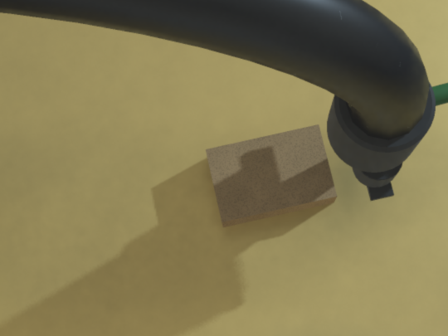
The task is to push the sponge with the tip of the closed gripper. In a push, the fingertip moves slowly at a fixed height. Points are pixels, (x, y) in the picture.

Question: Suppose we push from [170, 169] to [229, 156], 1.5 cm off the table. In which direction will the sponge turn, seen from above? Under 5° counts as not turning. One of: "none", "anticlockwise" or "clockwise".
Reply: clockwise

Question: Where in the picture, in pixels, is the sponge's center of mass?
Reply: [270, 176]

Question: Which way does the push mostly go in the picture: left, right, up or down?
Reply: right
